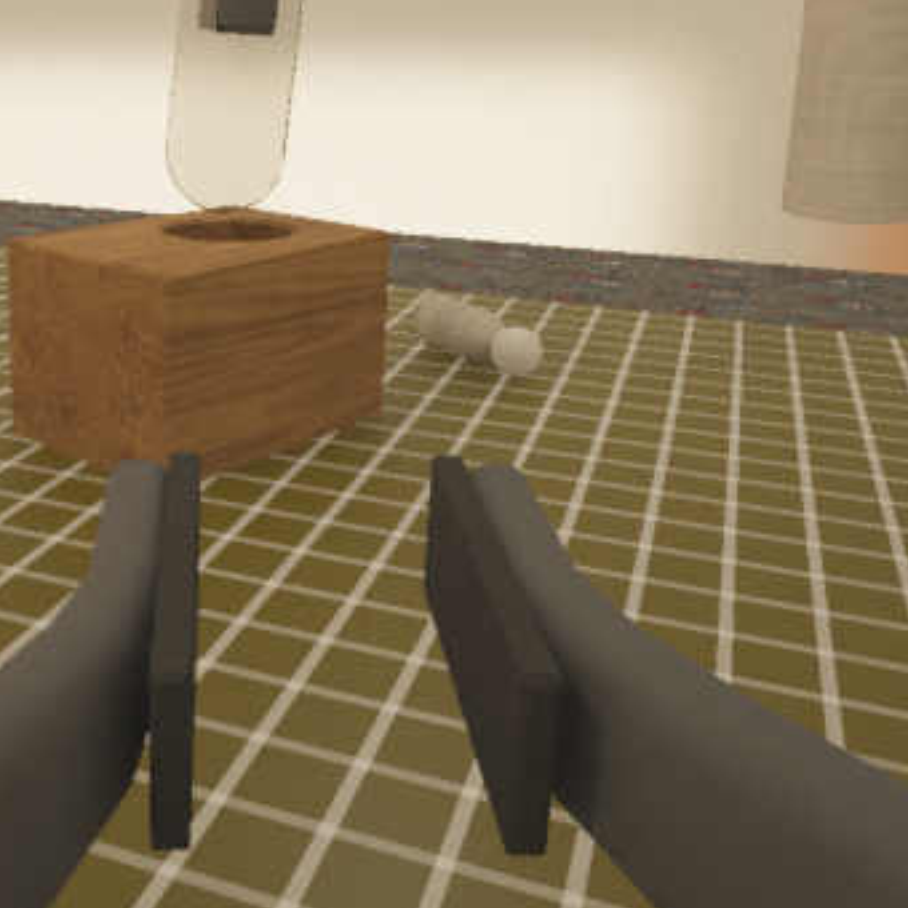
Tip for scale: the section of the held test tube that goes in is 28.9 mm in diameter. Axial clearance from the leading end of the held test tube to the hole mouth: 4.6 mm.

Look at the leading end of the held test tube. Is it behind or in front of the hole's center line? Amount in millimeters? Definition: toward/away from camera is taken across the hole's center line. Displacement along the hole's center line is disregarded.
Hard to tell from this view: somewhere between 8.0 mm in front and 8.0 mm behind. A closer look or another angle would help.
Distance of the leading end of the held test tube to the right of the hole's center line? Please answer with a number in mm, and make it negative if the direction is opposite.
-2.3
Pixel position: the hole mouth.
(227, 228)
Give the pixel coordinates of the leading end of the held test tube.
(218, 211)
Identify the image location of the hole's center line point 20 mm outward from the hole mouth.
(229, 147)
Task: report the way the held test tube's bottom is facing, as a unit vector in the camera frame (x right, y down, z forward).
[-0.11, 0.97, 0.22]
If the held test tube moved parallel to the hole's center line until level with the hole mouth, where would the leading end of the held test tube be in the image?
(218, 230)
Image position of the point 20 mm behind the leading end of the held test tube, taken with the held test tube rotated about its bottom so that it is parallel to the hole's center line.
(219, 128)
